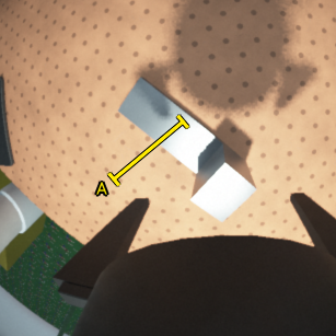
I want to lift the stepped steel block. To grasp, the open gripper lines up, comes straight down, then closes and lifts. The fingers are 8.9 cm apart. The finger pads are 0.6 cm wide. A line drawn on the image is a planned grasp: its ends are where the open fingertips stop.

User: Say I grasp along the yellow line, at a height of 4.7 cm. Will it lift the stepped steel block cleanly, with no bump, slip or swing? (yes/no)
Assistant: no
